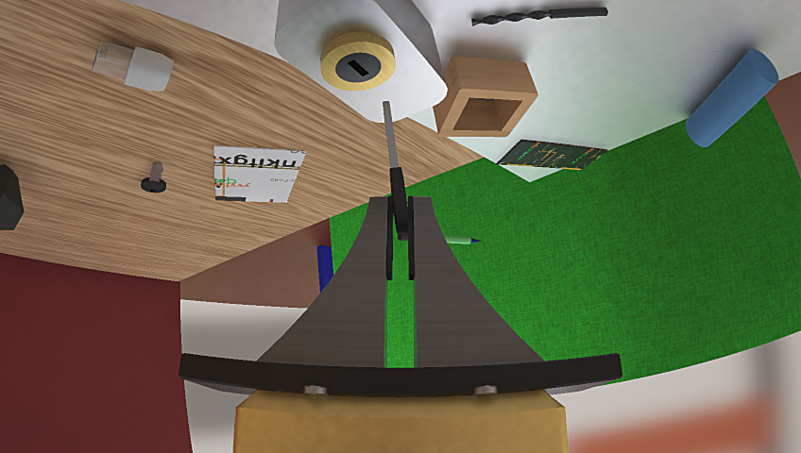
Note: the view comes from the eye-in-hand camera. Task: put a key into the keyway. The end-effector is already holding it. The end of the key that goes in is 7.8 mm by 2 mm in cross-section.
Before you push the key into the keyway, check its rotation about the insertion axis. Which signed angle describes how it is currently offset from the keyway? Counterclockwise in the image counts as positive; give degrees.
-31°
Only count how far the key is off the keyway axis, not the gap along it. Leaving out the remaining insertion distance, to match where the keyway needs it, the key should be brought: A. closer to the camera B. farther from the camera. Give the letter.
A
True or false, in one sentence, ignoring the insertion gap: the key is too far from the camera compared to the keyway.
True, it is too far from the camera.
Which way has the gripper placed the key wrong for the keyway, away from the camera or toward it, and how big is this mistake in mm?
Away from the camera, 10 mm.
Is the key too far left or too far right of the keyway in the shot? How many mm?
Right, 7 mm
